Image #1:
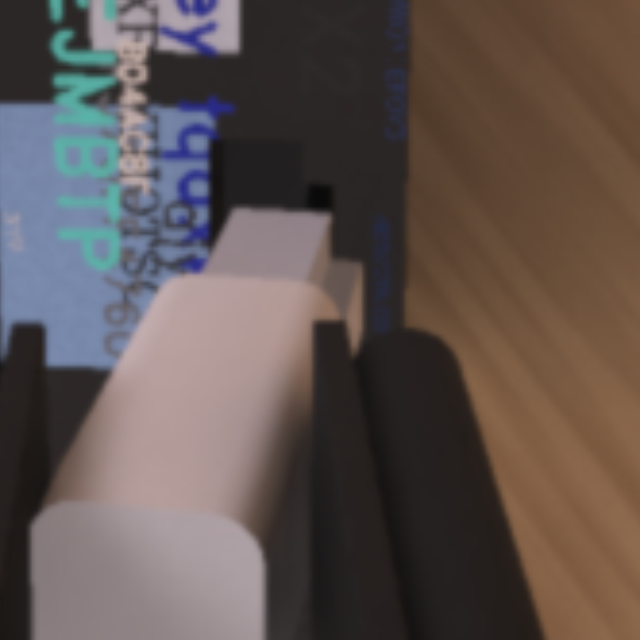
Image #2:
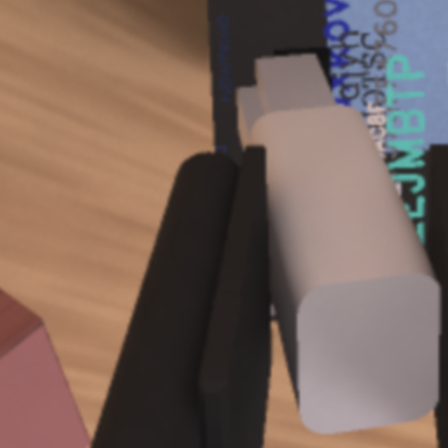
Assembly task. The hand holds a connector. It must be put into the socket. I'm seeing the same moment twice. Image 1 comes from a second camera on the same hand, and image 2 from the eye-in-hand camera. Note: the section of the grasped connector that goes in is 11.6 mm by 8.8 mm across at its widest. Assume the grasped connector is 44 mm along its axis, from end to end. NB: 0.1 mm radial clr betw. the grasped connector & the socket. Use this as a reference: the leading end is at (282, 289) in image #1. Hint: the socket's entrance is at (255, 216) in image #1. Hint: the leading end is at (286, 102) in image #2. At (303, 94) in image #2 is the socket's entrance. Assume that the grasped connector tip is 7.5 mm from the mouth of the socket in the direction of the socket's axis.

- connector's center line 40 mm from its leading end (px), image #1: (162, 596)
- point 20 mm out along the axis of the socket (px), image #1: (236, 332)
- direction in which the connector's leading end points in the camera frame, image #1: [0.20, -0.20, 0.96]
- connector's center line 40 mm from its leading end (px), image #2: (360, 323)
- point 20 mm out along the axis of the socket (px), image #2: (315, 175)
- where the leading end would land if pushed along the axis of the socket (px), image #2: (283, 76)
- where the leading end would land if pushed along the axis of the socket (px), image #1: (287, 248)

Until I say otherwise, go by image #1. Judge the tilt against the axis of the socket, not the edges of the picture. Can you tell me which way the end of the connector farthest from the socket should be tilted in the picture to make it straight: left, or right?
Right

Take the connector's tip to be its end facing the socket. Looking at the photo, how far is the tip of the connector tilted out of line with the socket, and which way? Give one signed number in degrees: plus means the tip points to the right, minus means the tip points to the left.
5.9°

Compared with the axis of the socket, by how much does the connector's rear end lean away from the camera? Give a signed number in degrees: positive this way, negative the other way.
-0.7

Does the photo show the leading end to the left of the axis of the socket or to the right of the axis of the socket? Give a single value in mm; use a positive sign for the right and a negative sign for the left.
+2.6

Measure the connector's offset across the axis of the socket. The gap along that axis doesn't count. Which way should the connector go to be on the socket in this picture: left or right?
left

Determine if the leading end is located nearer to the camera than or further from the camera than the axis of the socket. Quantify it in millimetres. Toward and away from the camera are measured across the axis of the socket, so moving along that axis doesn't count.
further, 2.1 mm

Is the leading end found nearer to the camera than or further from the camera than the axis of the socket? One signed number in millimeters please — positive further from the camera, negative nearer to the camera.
+2.1

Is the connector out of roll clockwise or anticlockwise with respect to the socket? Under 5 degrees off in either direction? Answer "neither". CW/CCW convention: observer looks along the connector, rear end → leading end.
neither

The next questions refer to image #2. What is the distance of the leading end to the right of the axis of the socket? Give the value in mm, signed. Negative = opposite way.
-2.1

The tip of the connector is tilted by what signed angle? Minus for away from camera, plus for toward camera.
+2.0°
